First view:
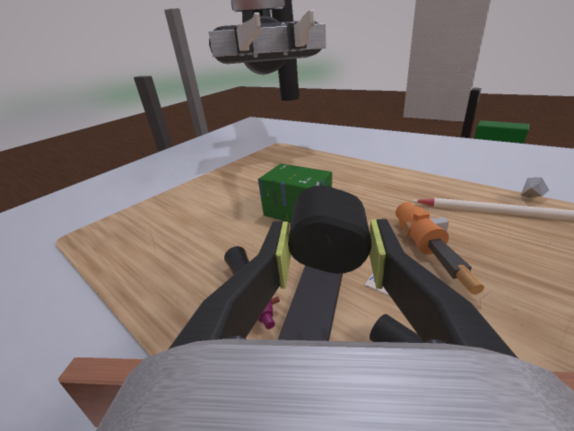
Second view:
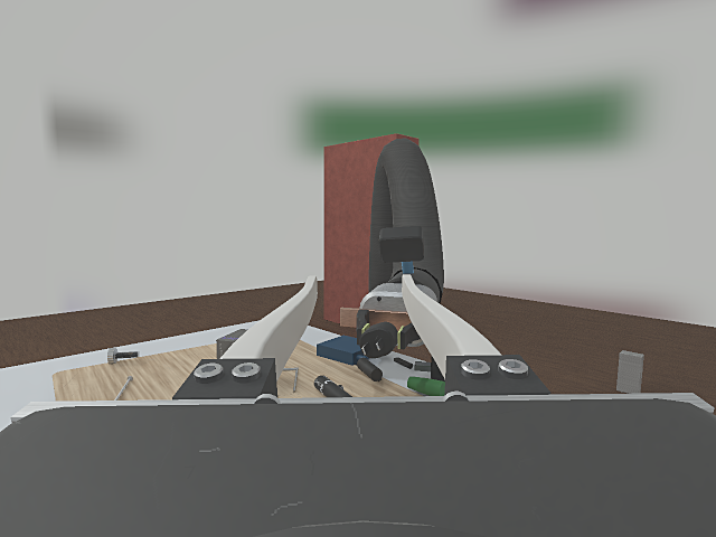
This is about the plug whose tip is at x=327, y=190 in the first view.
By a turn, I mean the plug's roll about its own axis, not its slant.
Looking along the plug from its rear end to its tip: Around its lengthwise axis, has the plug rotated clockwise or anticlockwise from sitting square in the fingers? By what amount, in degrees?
22° clockwise
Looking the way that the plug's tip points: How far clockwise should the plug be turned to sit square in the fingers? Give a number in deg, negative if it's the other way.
-22
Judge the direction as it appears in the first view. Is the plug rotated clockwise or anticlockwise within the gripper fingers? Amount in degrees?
22° clockwise
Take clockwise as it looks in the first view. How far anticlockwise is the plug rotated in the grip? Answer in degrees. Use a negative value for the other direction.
-22
